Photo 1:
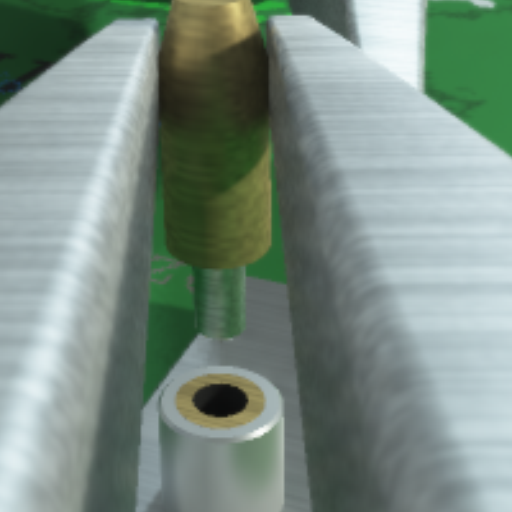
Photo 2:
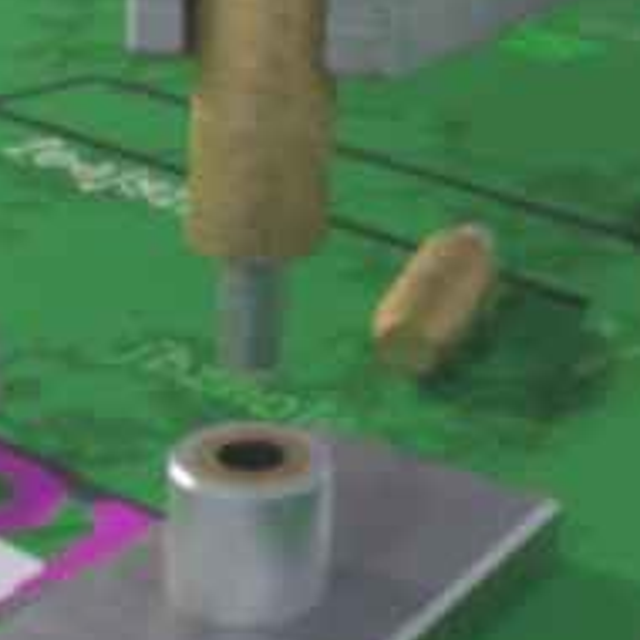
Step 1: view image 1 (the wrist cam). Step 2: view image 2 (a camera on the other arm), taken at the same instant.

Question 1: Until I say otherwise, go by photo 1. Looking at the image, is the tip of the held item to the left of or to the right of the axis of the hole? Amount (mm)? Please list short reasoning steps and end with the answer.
Bottom at [220, 330], hole at [220, 400]
Gap along the axis ≈ 8.1 mm
Pushed straight in, it lands at [222, 396]
Its miss has a component of 2.1 px to the right
Scale that way ≈ 9.28 px/mm
Offset = 2.1 / 9.28 = 0.2 mm
=> 0.2 mm right

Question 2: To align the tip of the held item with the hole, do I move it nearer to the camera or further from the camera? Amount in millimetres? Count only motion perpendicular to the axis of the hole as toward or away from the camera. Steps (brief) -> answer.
Photo 1: bottom at [220, 330], hole at [220, 400]
Photo 2: bottom at [250, 369], hole at [251, 456]
Let g be the gap along the axis, d the offset away from photo 1's camera, and s the offset to the right in photo 1
s ≈ 0.2 mm
In photo 1 it looks 7.0 mm out along the axis: 0.82 g + 0.58 d = 7.0
In photo 2 it looks 6.9 mm out along the axis: 0.89 g - 0.45 d + 0.1 s = 6.9
Solving: g = 8.1 mm, d = 0.7 mm
=> 0.7 mm nearer

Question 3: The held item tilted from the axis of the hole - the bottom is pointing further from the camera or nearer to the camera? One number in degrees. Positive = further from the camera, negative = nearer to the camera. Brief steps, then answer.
If it were straight, the held item would be seen about 58° from end-on
It's seen about 55° from end-on
Its back end leans 58 - 55 = 3° nearer to the camera, so its bottom points further from the camera
=> 3
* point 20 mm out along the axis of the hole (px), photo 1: [216, 232]
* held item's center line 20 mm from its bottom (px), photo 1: [215, 162]
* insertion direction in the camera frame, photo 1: [0.04, 0.96, 0.27]
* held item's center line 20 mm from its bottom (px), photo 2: [263, 132]
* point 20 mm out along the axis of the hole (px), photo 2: [260, 231]
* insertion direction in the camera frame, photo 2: [-0.09, 0.94, 0.32]
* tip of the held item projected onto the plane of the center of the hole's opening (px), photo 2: [247, 459]

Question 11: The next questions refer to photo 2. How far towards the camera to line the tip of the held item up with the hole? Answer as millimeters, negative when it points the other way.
-0.6

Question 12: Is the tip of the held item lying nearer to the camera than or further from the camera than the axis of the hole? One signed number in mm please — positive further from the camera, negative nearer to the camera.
-0.6
